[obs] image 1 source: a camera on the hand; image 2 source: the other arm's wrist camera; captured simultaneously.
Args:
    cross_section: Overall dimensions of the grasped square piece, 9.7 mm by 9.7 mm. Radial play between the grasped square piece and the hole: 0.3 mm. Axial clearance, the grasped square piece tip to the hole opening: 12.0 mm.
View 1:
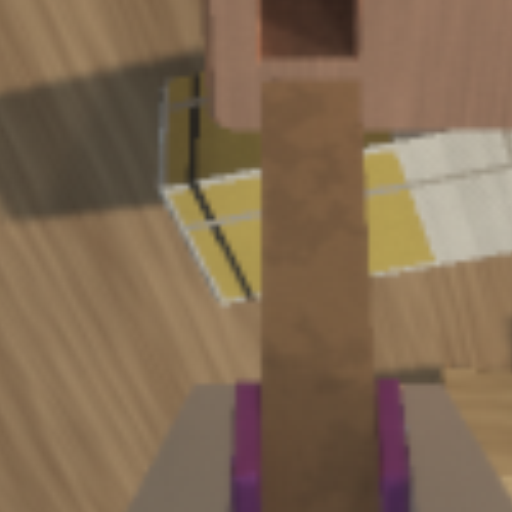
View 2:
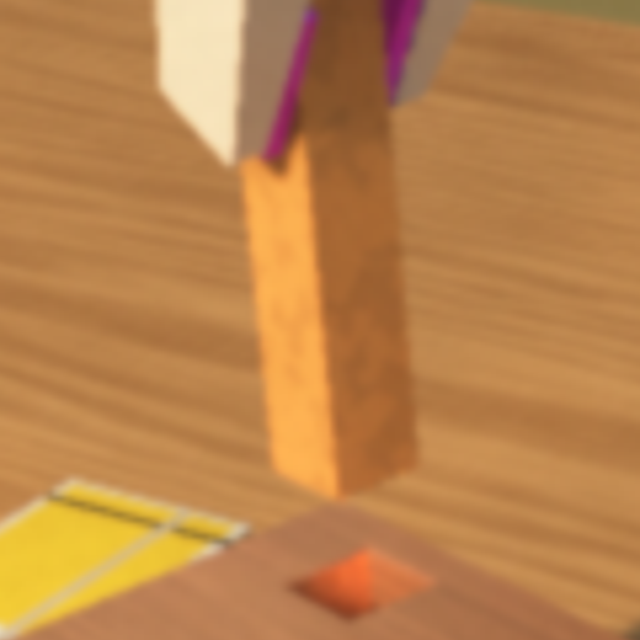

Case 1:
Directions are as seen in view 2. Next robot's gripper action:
It's lined up and straight, so push it straight in.
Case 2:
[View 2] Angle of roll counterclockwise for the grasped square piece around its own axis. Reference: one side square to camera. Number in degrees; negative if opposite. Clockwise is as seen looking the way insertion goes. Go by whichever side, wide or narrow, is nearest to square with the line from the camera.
35.7
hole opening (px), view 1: (308, 27)
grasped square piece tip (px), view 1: (309, 112)
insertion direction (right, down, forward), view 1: [0.00, -0.80, 0.60]
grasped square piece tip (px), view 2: (347, 470)
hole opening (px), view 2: (358, 583)
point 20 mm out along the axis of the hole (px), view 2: (341, 393)
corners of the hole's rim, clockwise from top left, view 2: (283, 584), (367, 548), (433, 582), (349, 619)
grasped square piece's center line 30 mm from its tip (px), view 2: (319, 171)
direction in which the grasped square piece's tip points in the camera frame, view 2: [0.12, 0.87, 0.48]
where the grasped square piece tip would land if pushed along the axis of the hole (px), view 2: (357, 582)
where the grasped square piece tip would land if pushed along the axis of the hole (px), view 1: (308, 28)
